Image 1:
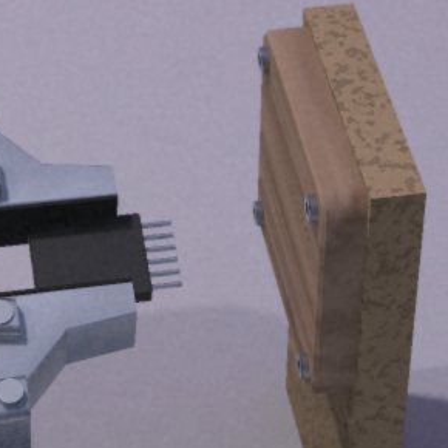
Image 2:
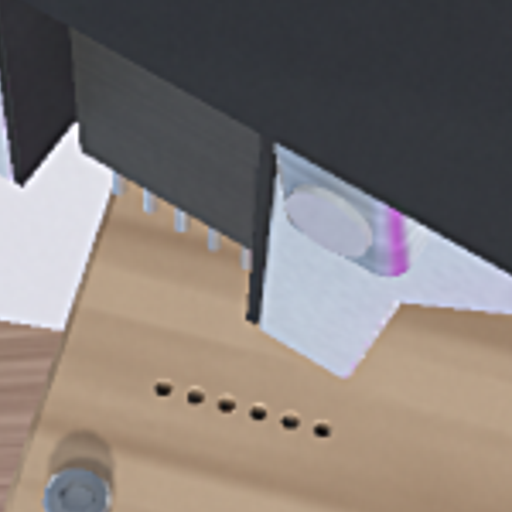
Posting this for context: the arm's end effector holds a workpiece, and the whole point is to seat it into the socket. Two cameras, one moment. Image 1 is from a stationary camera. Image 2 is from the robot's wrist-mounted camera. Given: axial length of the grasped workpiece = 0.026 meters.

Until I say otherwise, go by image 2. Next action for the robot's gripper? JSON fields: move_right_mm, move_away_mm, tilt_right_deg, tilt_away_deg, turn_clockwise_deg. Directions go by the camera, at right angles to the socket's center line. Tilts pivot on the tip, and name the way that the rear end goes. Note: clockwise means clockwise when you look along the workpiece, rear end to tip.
{"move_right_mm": 3.9, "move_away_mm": -2.3, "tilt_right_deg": 0, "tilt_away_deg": 0, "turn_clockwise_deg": -18}
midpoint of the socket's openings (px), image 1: [301, 217]
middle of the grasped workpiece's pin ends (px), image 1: [176, 253]
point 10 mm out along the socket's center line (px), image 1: [247, 223]
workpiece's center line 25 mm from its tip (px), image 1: [37, 268]
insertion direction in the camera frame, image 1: [0.98, -0.10, 0.16]
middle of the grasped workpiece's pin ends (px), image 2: [198, 235]
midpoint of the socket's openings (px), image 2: [242, 408]
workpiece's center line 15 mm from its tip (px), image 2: [202, 117]
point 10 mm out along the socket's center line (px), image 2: [247, 354]
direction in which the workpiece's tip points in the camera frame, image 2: [-0.03, 0.48, 0.88]
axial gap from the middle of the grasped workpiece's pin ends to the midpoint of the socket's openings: 23.8 mm
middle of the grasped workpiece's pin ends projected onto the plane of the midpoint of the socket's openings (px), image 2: [194, 378]
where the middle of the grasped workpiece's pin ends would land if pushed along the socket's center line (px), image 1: [306, 238]
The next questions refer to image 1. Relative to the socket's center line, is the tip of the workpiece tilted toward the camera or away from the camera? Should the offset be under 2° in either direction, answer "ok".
ok
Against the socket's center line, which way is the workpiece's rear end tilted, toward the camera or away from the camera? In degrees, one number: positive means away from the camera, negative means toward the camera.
0.0
